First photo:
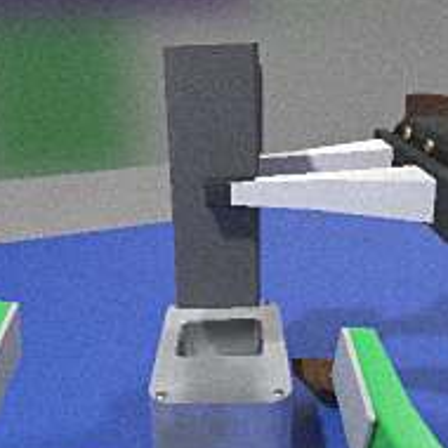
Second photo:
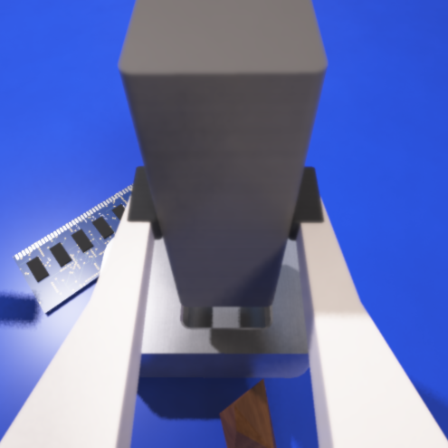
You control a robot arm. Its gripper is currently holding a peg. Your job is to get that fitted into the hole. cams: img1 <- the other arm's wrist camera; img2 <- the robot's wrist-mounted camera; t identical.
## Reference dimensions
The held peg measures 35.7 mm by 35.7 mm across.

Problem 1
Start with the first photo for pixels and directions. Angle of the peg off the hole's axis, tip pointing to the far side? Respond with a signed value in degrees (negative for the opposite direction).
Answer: 0
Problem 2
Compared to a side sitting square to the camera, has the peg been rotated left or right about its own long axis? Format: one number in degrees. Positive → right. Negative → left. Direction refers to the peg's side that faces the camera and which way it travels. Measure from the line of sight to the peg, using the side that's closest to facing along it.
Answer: -2
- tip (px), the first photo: [219, 292]
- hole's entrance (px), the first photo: [220, 336]
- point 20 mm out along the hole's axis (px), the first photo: [218, 296]
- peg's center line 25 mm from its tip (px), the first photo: [217, 239]
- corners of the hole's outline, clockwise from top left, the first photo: [182, 320], [259, 319], [262, 354], [176, 356]
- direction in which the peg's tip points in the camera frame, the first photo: [0.03, 0.94, 0.35]
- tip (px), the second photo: [226, 263]
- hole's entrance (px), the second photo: [226, 284]
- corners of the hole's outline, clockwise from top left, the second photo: [187, 246], [265, 247], [271, 327], [181, 326]
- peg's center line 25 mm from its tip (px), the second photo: [226, 230]
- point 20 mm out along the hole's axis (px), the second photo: [226, 264]
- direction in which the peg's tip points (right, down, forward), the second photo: [0.01, 0.62, 0.78]
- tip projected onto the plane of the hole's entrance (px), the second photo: [226, 285]
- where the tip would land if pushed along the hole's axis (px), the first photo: [221, 336]
